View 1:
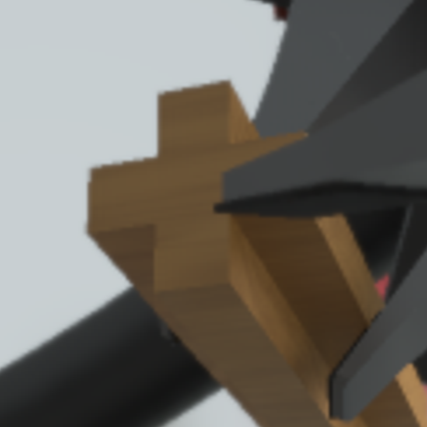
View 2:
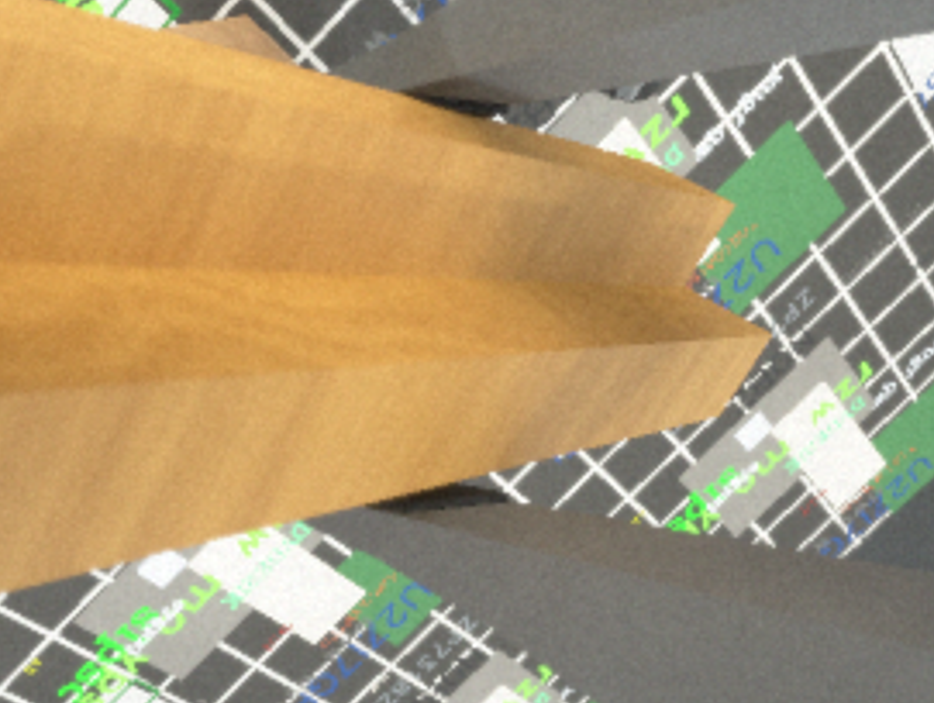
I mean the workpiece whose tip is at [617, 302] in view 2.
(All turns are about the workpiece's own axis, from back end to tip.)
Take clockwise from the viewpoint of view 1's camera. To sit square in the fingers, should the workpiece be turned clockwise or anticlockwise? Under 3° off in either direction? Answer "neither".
clockwise
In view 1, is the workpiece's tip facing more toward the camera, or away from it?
toward
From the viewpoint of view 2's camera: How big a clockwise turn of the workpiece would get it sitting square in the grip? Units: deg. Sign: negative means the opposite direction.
-31
